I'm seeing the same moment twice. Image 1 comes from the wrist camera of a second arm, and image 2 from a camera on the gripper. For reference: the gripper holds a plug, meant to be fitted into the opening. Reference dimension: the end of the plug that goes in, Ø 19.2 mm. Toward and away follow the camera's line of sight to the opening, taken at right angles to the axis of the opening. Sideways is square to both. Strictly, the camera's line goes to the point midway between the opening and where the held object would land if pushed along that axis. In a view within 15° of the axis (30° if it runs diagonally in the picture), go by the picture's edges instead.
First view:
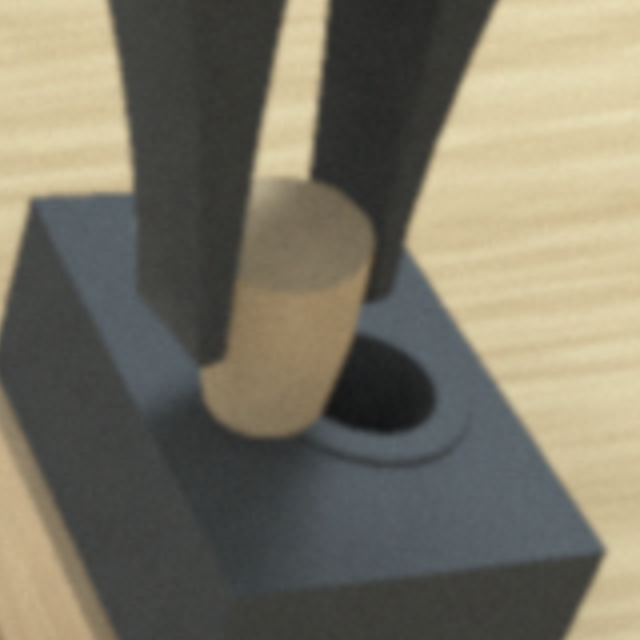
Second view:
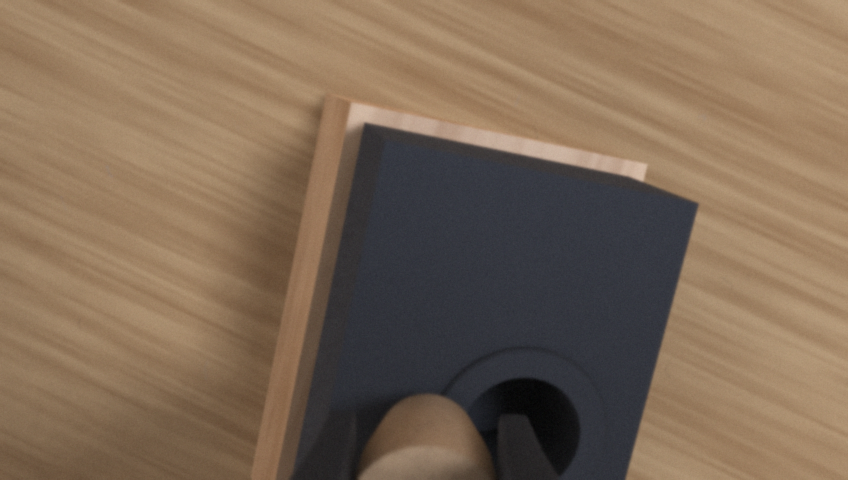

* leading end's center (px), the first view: (263, 392)
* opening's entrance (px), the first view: (361, 381)
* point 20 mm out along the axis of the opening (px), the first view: (406, 259)
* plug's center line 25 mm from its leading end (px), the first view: (285, 241)
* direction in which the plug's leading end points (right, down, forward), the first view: [-0.08, 0.72, 0.69]
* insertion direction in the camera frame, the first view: [-0.23, 0.75, 0.61]
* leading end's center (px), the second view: (426, 439)
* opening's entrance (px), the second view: (520, 437)
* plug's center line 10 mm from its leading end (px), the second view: (426, 467)
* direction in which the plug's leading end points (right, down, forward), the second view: [0.01, -0.19, 0.98]
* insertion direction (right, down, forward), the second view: [-0.16, -0.20, 0.97]
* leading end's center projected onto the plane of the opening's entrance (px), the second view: (425, 436)
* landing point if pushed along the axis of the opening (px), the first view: (260, 401)

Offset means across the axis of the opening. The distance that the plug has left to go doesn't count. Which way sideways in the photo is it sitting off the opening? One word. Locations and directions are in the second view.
left

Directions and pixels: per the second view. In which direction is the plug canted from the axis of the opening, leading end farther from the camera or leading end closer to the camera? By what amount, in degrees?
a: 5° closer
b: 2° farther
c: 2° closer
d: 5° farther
d

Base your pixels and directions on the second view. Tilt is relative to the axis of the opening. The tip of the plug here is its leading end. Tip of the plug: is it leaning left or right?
Right.

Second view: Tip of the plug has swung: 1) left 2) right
2

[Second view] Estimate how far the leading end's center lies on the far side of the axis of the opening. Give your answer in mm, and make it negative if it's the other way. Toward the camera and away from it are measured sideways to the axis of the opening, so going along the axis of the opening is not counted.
-7.9

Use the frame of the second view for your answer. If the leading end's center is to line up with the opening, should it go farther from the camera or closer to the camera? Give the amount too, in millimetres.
farther, 7.9 mm

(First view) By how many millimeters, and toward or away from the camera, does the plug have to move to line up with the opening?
10.5 mm away from the camera.

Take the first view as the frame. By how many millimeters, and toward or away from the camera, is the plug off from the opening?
10.5 mm toward the camera.
